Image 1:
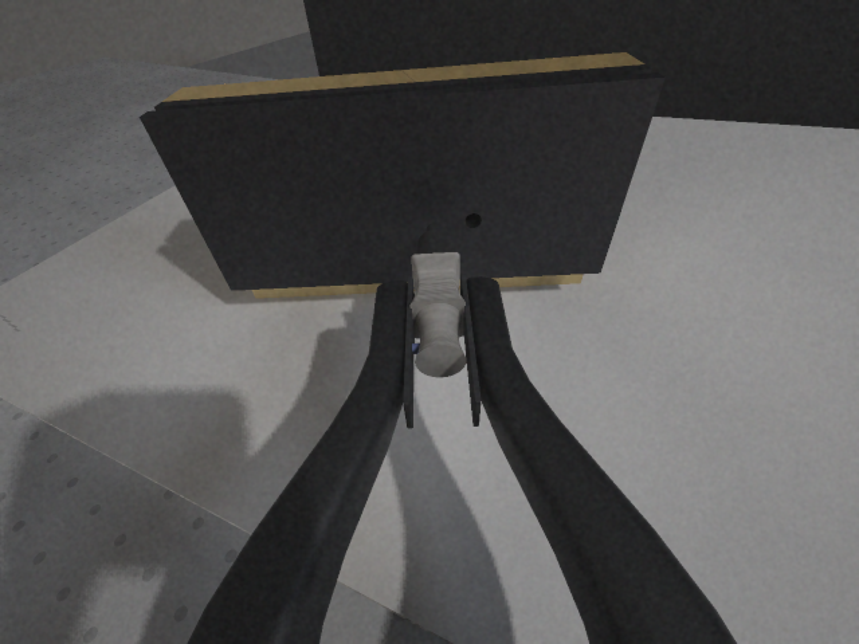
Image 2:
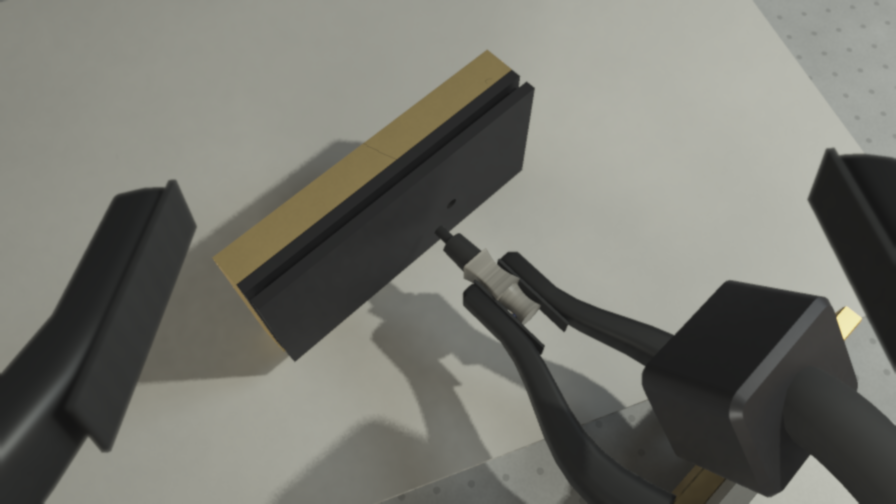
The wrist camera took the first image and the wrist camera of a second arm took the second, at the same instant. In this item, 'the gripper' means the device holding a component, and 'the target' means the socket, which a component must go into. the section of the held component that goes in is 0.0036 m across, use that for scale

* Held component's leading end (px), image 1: (433, 229)
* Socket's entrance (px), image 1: (473, 220)
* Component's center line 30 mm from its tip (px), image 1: (438, 320)
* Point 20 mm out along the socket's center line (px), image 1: (482, 272)
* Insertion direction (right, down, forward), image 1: [0.01, -0.71, 0.70]
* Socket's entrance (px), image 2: (451, 203)
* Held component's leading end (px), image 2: (438, 229)
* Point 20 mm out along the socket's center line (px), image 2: (495, 244)
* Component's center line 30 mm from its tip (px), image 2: (507, 294)
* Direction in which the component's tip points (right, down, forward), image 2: [-0.69, -0.65, 0.32]
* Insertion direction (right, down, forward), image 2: [-0.69, -0.65, 0.32]
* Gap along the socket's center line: 4.3 mm
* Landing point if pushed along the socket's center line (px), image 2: (429, 220)
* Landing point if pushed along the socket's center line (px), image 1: (433, 219)
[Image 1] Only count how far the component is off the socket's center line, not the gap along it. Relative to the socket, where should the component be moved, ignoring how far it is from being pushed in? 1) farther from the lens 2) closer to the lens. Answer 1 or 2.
1
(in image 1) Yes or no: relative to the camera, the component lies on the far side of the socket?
No
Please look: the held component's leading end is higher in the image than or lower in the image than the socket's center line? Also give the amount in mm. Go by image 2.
Lower, 8.7 mm
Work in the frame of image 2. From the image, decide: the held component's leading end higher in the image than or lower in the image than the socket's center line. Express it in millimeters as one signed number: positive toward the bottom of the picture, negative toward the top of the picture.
8.7
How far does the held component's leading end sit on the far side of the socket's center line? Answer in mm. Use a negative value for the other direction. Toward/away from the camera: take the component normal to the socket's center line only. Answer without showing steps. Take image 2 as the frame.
-4.0
